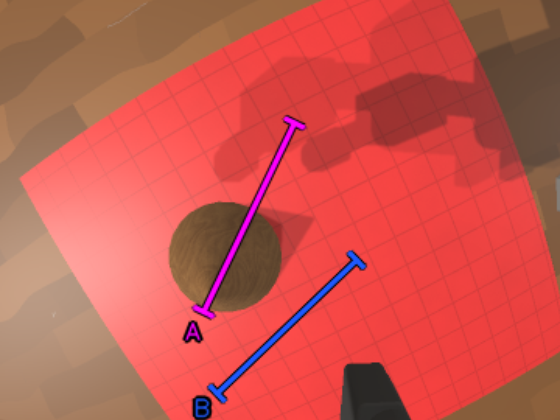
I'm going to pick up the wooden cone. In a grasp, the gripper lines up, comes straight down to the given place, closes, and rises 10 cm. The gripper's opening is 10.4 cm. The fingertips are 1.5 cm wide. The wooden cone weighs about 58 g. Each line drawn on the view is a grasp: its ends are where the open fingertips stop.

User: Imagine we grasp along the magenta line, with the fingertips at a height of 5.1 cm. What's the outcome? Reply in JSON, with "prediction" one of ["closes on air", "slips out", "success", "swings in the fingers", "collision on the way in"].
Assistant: {"prediction": "success"}
